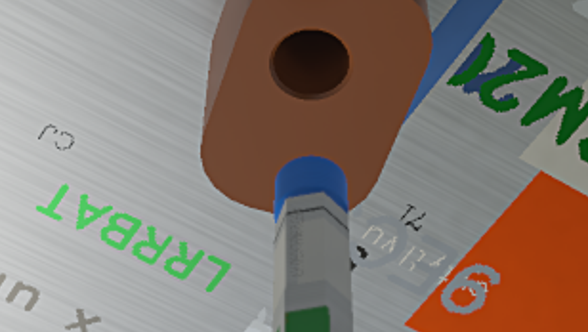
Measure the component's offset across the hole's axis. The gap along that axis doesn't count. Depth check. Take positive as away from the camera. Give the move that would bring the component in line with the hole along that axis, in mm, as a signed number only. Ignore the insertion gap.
-0.7
